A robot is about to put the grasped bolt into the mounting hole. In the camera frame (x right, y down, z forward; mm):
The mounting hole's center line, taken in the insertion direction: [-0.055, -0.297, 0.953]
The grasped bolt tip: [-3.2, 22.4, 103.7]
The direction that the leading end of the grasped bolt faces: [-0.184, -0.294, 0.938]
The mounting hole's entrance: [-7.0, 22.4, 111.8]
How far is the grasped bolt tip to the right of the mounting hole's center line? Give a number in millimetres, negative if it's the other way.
3.3
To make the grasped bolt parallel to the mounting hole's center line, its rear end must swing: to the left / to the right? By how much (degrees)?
8° left
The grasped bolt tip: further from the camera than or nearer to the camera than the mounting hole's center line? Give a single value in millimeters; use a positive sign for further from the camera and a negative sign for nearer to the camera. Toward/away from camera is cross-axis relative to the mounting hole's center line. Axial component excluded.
-2.4
